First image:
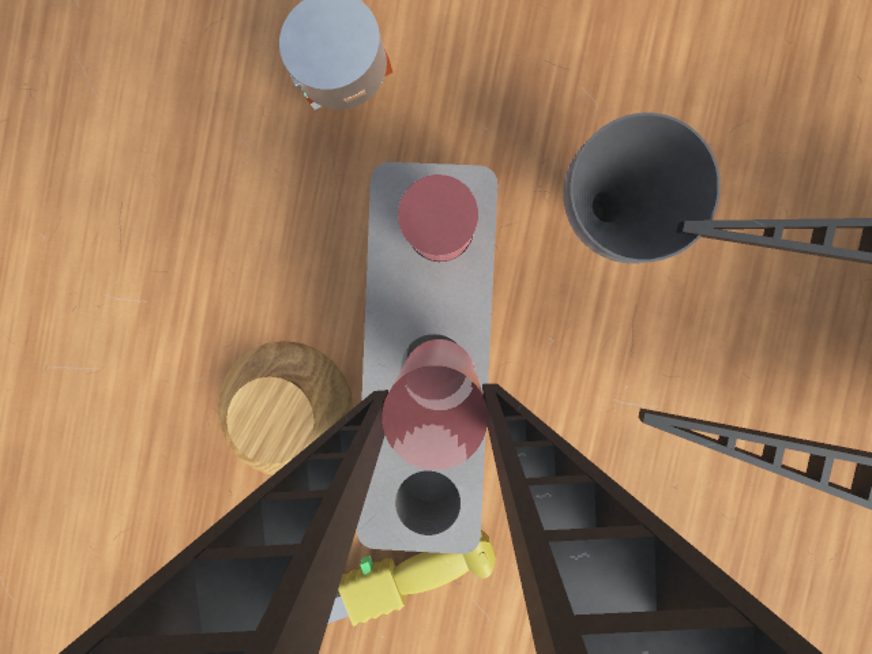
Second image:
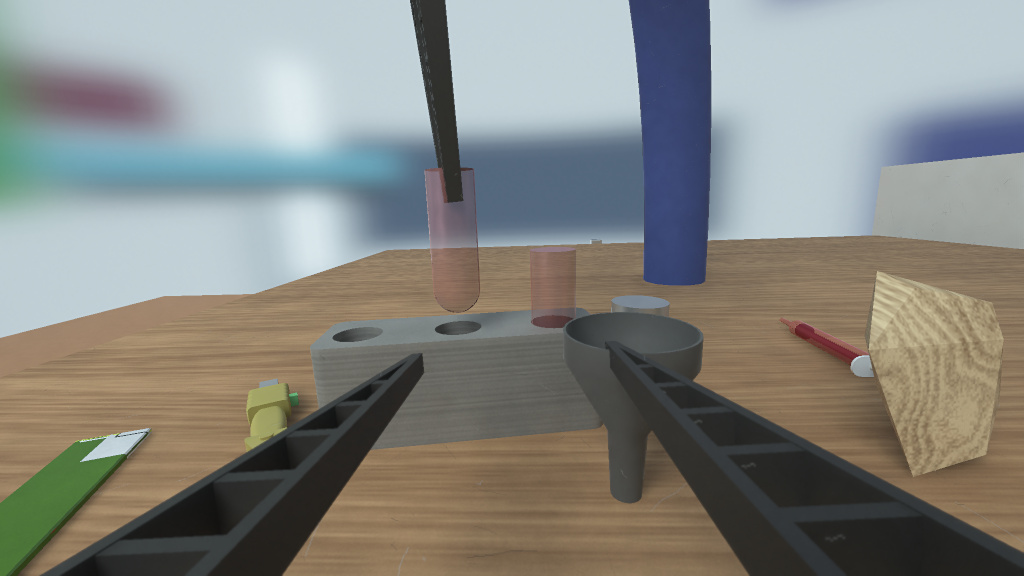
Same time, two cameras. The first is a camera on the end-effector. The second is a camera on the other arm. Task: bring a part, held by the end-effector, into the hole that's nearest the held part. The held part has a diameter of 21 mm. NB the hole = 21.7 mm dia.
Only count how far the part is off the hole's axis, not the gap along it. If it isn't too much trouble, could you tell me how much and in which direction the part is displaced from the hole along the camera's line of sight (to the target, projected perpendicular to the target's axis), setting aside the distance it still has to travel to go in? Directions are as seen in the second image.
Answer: 2 mm toward the camera

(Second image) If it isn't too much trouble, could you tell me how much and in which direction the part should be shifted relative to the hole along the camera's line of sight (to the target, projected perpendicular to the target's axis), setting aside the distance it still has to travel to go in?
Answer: 2 mm away from the camera

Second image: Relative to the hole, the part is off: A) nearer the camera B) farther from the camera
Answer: A
